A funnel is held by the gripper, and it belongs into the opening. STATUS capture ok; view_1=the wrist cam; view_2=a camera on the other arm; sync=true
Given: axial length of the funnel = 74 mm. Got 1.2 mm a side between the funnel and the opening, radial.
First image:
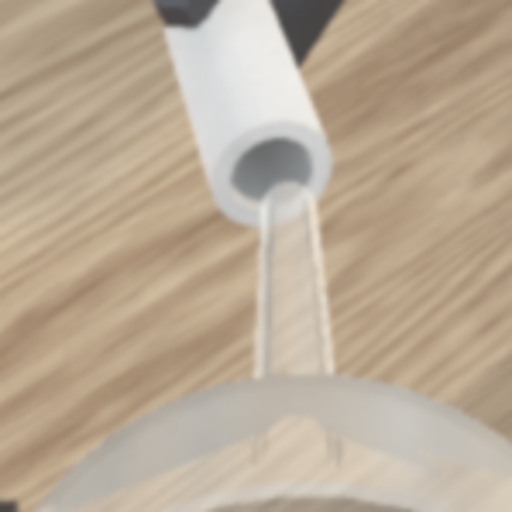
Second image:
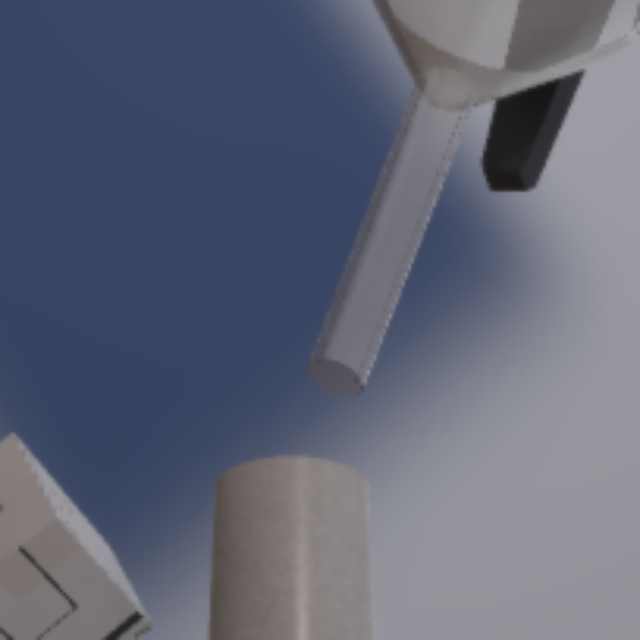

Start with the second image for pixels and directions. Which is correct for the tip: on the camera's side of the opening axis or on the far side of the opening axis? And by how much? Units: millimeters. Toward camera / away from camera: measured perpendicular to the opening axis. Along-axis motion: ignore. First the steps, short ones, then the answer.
The second image: tip at [334, 377], opening at [291, 489]
The first image: tip at [288, 208], opening at [272, 174]
Let g be the gap along the axis, d the offset away from the second image's camera, and s the offset to the right in the second image
s ≈ 4.1 mm
In the second image it looks 9.5 mm out along the axis: 0.93 g - 0.37 d + 0.01 s = 9.5
In the first image it looks 0.4 mm across the axis (right is positive): -1.0 d - 0.1 s = 0.4
Solving: g = 9.8 mm, d = -0.8 mm
Answer: 0.8 mm to the camera's side
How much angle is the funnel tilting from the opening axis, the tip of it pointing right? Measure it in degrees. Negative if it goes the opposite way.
-21
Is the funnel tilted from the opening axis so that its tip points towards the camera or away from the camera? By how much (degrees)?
7° towards
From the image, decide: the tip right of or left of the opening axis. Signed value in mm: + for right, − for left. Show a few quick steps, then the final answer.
Tip at [334, 377], opening at [291, 489]
Gap along the axis ≈ 9.9 mm
Pushed straight in, it lands at [337, 484]
Its miss has a component of 45.8 px right
Scale that way ≈ 11.14 px/mm
Offset = 45.8 / 11.14 = 4.1 mm
Answer: 4.1
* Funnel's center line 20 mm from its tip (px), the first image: [292, 313]
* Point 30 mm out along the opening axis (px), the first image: [351, 400]
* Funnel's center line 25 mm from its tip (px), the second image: [410, 182]
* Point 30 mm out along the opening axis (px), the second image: [291, 198]
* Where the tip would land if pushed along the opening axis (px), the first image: [265, 144]
